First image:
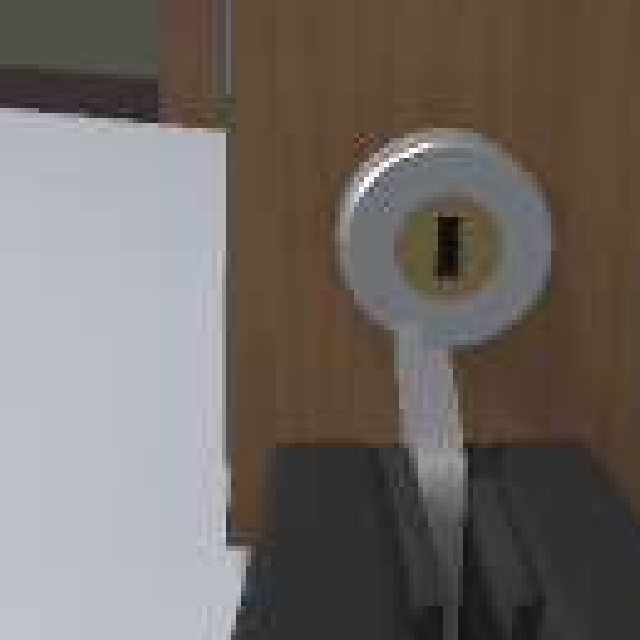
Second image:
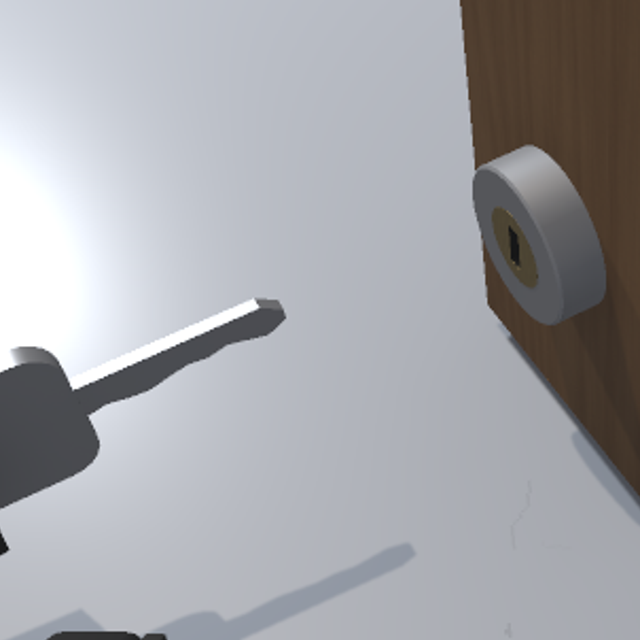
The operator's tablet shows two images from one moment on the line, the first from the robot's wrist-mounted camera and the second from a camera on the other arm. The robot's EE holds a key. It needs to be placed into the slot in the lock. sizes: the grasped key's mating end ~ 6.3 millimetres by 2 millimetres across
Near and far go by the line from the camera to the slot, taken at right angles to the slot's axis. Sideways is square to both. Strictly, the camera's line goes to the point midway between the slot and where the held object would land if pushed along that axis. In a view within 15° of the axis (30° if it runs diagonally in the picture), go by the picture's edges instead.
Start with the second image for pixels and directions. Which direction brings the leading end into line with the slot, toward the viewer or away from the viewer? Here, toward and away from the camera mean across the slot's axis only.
toward

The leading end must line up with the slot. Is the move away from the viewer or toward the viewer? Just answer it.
toward

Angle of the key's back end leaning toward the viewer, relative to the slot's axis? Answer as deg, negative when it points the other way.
-3.9

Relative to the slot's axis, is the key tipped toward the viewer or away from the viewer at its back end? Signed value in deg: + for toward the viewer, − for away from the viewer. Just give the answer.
-3.9

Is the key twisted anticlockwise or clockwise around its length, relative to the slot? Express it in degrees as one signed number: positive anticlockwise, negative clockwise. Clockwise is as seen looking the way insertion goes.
0.4

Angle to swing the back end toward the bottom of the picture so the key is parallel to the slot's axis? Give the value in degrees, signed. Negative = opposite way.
1.0
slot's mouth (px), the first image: (448, 247)
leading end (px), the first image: (406, 340)
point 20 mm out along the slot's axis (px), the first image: (472, 299)
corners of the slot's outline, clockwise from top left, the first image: (438, 217), (461, 217), (459, 277), (435, 277)
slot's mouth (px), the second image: (514, 247)
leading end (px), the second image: (282, 309)
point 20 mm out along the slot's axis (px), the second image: (388, 307)
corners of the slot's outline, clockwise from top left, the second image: (508, 224), (518, 236), (520, 270), (511, 258)
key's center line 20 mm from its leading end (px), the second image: (143, 370)
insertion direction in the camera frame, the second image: [0.85, -0.44, 0.30]
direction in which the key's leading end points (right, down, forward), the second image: [0.87, -0.42, 0.24]
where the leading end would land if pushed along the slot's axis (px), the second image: (486, 214)
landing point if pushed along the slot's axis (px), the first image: (379, 249)

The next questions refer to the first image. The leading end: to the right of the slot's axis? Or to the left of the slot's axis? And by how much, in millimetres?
7 mm left
